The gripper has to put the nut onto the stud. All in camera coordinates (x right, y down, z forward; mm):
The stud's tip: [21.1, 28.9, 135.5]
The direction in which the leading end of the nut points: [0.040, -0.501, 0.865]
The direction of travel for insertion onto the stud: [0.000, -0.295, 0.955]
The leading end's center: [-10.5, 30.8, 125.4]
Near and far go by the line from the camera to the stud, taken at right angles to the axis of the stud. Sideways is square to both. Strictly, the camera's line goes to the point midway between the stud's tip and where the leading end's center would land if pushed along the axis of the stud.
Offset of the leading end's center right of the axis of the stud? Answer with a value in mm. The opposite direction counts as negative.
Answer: -31
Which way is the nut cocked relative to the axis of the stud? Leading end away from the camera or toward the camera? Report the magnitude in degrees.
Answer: 13 degrees toward
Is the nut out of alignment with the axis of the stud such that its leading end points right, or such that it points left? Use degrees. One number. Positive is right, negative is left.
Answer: 3
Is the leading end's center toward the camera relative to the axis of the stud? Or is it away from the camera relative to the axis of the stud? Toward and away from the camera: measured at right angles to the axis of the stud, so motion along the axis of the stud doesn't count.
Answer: toward
